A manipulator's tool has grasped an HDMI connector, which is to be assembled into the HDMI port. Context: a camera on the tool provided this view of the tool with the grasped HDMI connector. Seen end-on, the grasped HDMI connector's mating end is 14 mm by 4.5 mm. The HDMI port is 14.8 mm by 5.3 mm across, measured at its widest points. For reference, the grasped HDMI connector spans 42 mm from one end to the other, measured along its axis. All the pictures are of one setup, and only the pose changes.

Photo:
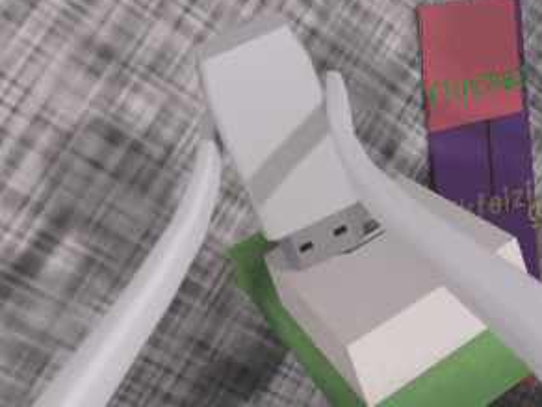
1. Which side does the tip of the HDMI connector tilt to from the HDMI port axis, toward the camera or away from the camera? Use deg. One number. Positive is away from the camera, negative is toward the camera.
9
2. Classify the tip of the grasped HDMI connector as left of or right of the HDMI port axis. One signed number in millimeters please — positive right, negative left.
-7.4
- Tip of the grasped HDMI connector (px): (327, 250)

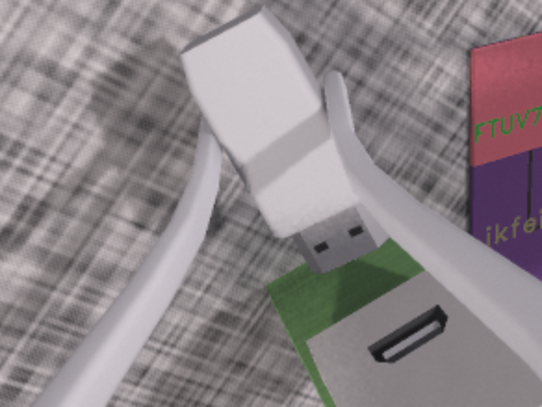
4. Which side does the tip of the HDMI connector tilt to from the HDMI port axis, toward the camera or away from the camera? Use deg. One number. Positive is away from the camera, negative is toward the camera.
-16
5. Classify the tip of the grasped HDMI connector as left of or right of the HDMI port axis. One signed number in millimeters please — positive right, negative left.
-4.6
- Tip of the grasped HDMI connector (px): (351, 254)

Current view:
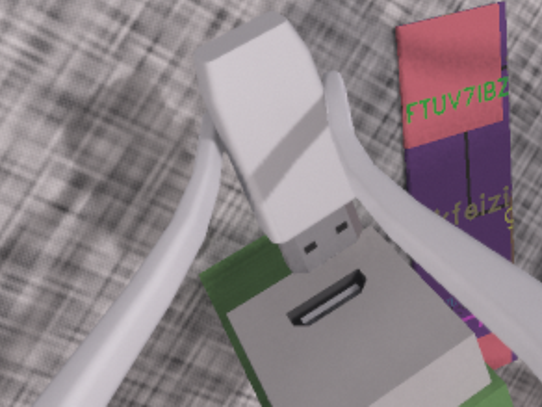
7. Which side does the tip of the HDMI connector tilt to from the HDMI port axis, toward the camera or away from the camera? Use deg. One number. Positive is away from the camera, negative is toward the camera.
0
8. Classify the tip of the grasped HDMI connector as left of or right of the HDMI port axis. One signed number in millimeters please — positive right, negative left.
3.0
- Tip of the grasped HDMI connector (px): (328, 250)

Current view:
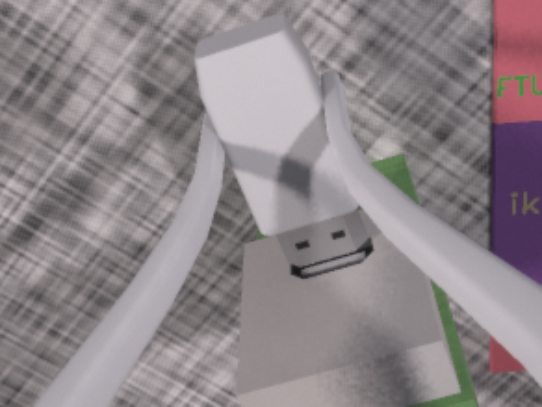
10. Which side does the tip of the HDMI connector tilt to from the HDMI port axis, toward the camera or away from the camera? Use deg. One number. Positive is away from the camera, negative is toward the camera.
0
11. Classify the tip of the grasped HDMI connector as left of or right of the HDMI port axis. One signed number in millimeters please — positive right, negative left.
0.0
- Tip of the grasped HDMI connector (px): (327, 250)

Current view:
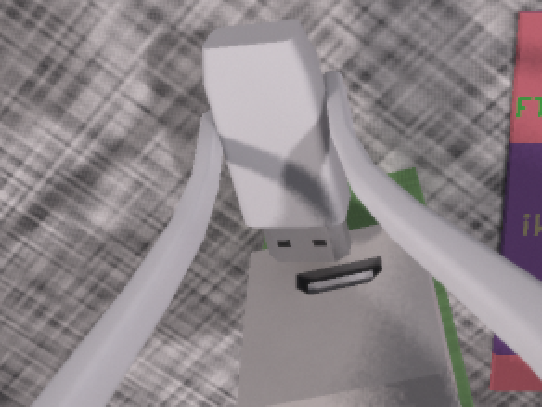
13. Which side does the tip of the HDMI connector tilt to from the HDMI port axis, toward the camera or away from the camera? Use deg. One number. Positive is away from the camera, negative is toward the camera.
1
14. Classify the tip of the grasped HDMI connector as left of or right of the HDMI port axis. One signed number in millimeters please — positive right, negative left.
-3.3
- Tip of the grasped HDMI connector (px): (309, 253)

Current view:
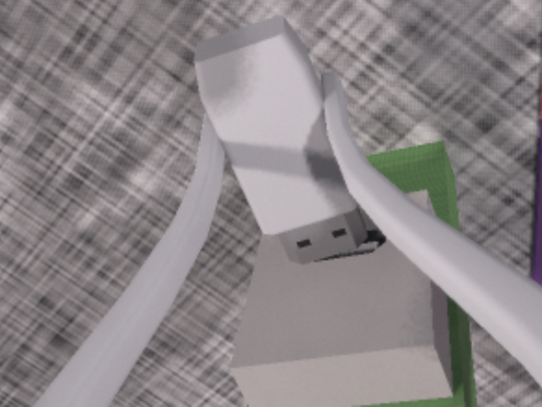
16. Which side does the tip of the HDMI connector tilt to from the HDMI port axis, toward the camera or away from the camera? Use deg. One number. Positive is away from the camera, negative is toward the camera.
1
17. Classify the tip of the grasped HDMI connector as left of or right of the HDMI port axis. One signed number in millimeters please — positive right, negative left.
-2.5
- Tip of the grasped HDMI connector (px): (328, 248)

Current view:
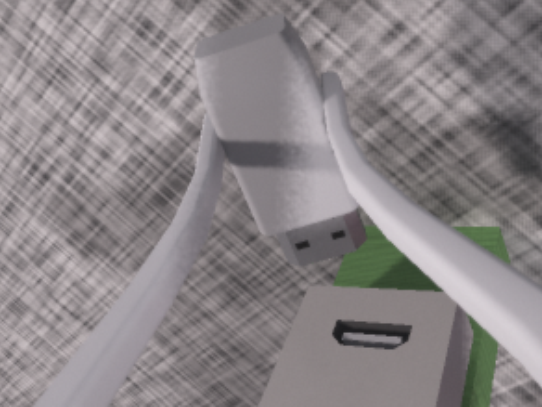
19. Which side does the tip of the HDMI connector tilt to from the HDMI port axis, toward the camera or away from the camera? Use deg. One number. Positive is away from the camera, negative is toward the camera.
0
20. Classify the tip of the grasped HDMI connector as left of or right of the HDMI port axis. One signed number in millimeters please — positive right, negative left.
-1.3
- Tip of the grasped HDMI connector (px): (327, 250)

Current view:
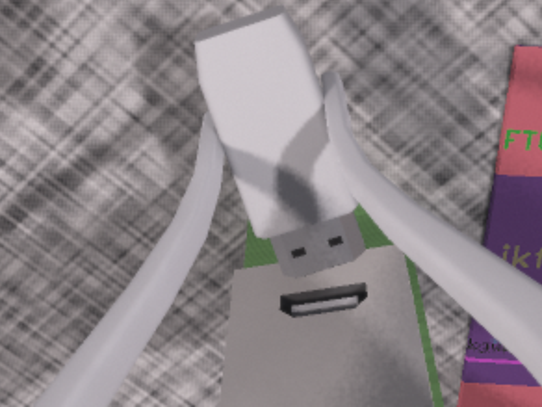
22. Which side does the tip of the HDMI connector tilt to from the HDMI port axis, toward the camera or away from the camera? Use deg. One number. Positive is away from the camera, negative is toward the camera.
-10
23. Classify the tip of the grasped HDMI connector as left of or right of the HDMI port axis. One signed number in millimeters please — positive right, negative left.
1.8
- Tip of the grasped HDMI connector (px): (324, 262)
